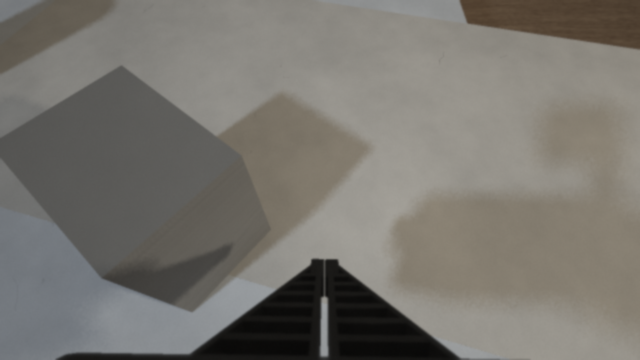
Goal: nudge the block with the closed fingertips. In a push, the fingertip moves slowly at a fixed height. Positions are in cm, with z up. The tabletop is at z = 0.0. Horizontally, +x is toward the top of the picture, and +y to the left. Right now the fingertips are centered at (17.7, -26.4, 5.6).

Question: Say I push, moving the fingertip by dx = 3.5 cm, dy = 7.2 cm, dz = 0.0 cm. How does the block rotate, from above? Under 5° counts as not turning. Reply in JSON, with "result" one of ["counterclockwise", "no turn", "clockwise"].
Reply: {"result": "no turn"}

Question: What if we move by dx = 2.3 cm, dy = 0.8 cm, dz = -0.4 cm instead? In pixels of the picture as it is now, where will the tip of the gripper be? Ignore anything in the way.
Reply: (306, 219)

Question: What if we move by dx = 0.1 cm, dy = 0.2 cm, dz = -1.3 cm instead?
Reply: (319, 272)

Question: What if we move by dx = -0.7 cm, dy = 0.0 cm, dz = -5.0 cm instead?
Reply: (324, 306)

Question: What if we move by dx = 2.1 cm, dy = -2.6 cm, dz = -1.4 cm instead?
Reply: (377, 230)

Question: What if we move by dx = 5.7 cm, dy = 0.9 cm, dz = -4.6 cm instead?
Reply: (309, 195)

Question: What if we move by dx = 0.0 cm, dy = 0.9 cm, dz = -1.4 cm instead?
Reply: (303, 276)

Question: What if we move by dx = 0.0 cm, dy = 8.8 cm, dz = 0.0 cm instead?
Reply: (109, 268)
